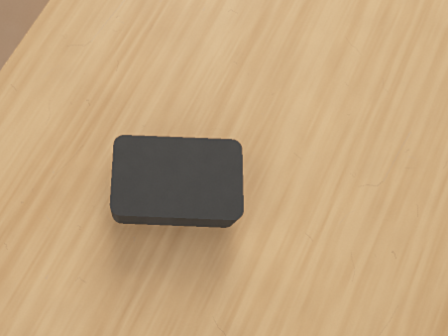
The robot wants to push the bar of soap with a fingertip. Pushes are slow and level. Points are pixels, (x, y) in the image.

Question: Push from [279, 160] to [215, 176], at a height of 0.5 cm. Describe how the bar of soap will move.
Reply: It slides along with almost no turn.
